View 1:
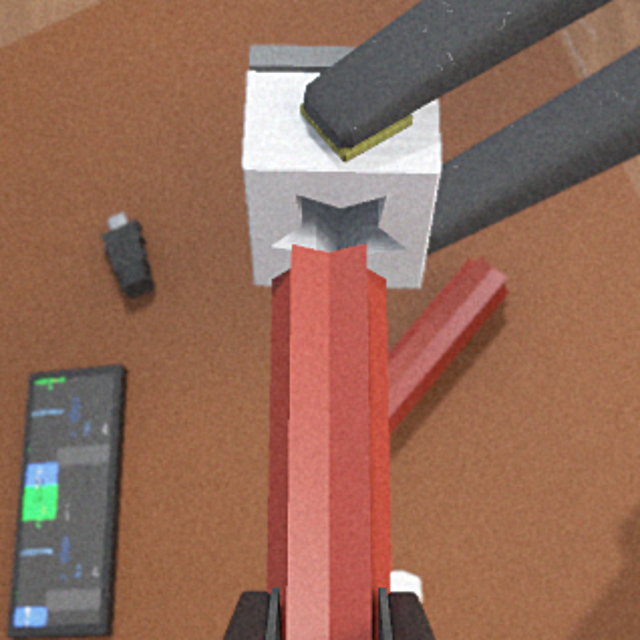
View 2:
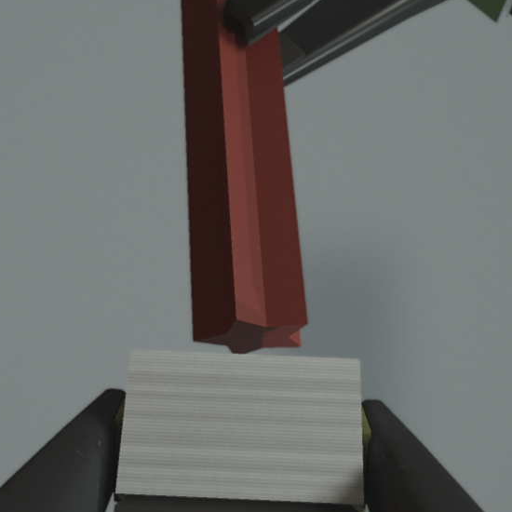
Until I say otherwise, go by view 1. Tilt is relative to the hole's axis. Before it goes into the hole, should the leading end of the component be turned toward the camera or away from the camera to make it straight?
away

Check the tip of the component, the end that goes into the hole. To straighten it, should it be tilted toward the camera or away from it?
Away from it

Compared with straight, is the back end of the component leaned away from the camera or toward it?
Away from the camera

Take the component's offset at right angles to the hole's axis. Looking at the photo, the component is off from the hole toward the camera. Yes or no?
Yes

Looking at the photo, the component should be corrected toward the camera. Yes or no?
No

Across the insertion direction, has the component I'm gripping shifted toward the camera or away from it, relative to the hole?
It has shifted toward the camera.

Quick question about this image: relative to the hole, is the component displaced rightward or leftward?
It's displaced leftward.

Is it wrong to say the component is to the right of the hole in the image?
Yes
